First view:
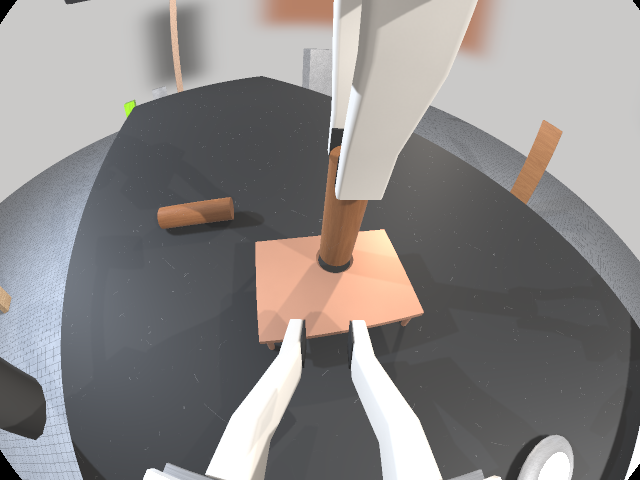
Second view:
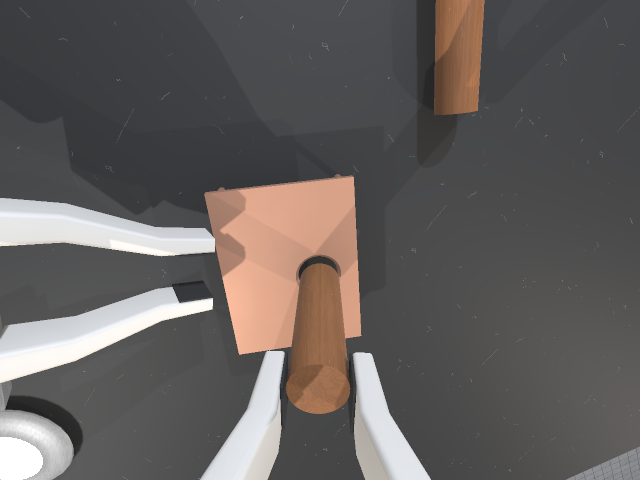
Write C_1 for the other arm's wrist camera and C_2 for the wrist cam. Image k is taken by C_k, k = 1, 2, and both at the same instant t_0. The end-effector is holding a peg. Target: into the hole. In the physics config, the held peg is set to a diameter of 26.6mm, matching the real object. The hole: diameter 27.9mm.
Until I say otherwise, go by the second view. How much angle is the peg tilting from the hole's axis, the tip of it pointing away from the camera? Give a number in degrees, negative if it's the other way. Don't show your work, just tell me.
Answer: +2

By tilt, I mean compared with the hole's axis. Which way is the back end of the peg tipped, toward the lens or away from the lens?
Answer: Toward the lens

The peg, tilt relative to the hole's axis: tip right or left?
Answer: Right
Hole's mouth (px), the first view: (334, 258)
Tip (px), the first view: (335, 252)
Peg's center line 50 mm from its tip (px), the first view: (344, 210)
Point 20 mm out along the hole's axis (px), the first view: (336, 241)
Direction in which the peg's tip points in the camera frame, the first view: [-0.08, 0.60, 0.80]
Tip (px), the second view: (319, 281)
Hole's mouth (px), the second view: (318, 275)
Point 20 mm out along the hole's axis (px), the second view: (322, 290)
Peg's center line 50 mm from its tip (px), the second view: (319, 326)
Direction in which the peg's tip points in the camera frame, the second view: [0.02, -0.35, 0.94]
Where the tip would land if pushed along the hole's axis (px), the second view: (318, 275)
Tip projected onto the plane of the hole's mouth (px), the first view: (334, 258)
